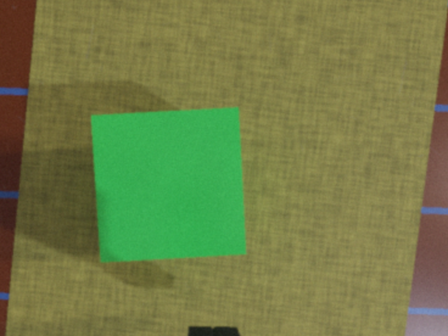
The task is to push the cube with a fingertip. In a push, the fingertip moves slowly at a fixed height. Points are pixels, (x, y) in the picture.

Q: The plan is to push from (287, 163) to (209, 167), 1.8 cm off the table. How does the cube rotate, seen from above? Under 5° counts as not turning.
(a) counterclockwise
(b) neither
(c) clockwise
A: a
